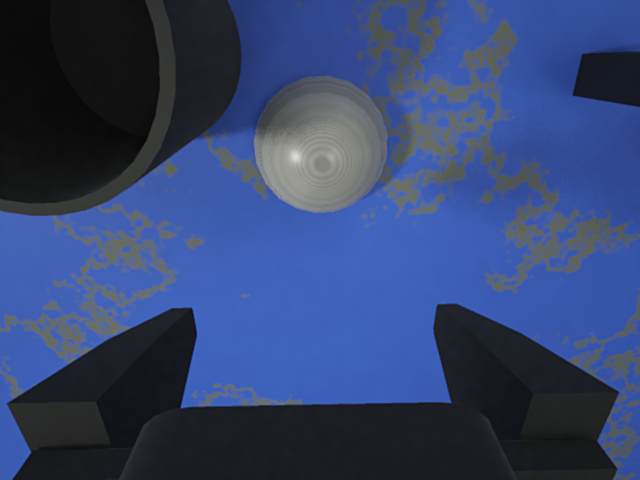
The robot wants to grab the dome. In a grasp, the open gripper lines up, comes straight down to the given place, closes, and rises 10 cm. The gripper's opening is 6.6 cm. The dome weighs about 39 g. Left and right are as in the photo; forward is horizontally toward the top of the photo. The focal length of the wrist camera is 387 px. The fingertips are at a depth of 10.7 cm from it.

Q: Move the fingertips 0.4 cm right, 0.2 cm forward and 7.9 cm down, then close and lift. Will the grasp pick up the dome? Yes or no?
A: No
